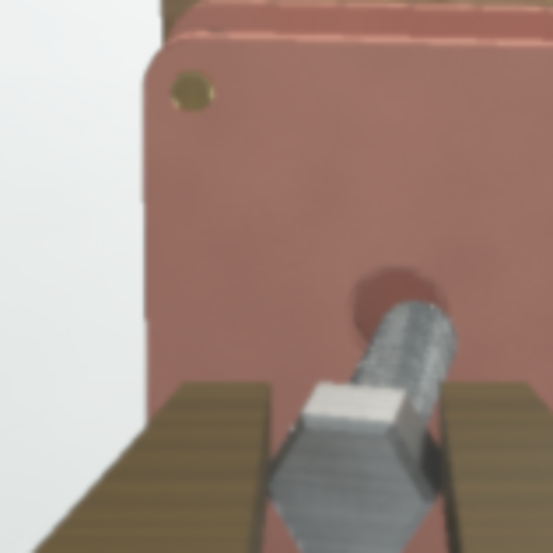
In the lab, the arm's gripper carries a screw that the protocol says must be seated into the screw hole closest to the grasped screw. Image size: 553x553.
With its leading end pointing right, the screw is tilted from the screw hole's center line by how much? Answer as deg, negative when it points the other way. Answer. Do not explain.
10

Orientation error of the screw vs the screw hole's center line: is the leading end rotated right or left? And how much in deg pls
Right, 10°

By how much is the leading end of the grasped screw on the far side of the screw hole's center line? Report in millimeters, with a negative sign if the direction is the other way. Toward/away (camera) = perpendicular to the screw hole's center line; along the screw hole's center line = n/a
-4.3
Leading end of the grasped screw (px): x=418, y=337
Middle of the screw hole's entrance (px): x=396, y=315
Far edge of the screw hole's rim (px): x=395, y=356
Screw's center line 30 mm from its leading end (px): x=352, y=479
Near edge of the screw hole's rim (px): x=398, y=274
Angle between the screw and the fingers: 12°
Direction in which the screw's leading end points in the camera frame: [0.21, -0.26, 0.94]
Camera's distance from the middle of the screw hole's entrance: 18.3 cm
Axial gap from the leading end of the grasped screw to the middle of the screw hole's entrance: 16.1 mm
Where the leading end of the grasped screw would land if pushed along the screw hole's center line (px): x=418, y=278
